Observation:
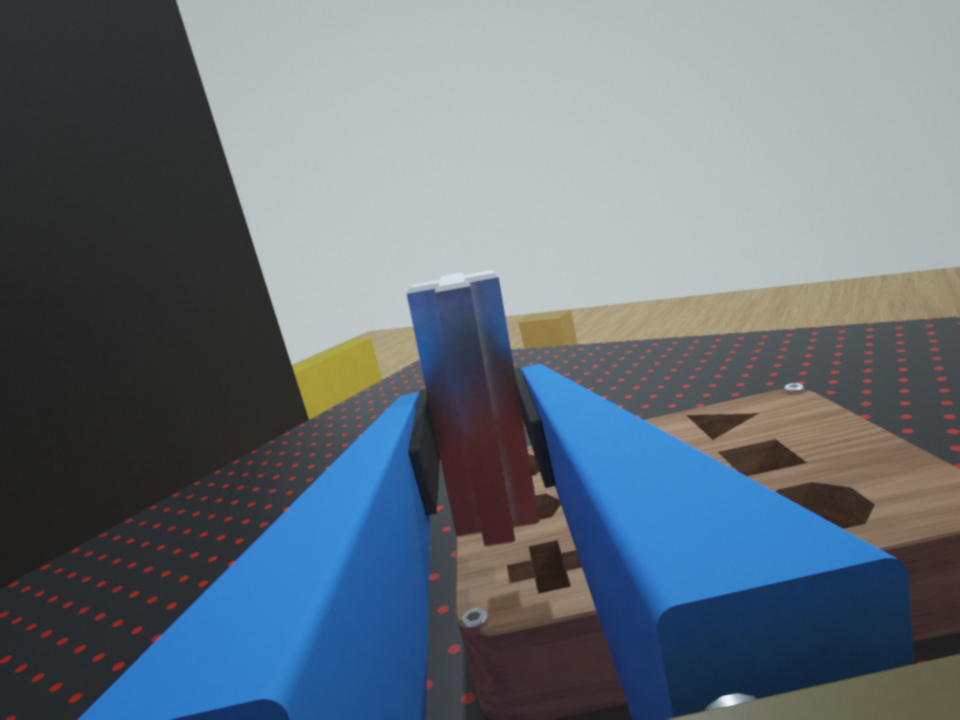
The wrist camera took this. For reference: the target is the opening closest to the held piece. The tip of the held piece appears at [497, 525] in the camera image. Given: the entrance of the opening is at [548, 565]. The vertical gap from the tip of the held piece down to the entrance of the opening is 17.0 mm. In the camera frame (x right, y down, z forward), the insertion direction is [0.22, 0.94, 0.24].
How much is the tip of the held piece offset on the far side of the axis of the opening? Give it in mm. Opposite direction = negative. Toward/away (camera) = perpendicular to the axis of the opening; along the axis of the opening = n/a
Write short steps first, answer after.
Tip at [497, 525], opening at [548, 565]
Gap along the axis ≈ 17.0 mm
Pushed straight in, it lands at [510, 578]
Its miss has a component of 4.5 px to the near side
Scale that way ≈ 2.09 px/mm
Offset = 4.5 / 2.09 = 2.2 mm
So: -2.2
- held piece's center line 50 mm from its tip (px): [464, 348]
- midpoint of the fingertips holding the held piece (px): [476, 404]
